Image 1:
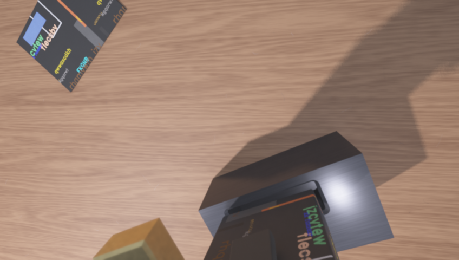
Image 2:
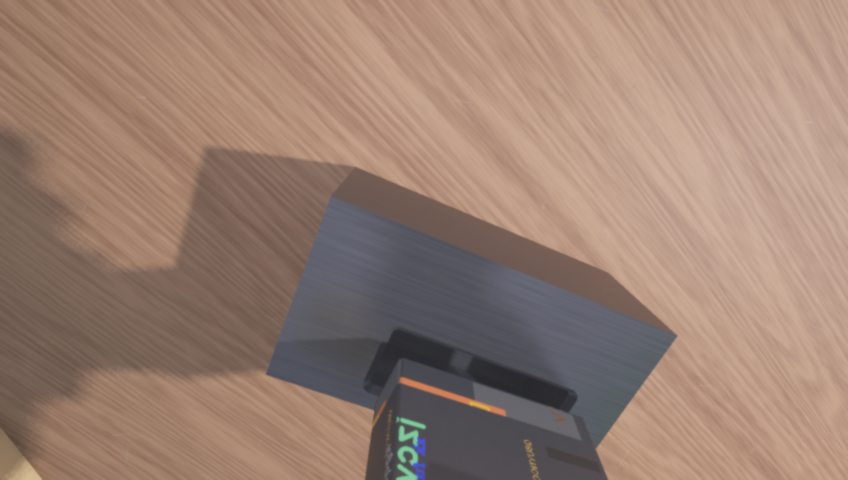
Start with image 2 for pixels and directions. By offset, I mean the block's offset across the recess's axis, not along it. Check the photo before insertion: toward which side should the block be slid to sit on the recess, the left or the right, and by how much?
The left, 1.4 mm
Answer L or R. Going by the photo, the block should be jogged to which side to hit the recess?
L
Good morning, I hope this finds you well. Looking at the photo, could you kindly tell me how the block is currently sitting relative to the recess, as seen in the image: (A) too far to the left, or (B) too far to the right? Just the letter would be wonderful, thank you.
B
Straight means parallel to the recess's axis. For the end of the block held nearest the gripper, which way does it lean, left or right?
left
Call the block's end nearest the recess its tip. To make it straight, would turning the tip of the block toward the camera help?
No
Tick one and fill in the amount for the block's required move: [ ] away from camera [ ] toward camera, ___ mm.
Toward camera, 2.0 mm
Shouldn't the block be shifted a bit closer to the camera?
Yes
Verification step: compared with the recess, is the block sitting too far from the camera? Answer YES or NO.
YES
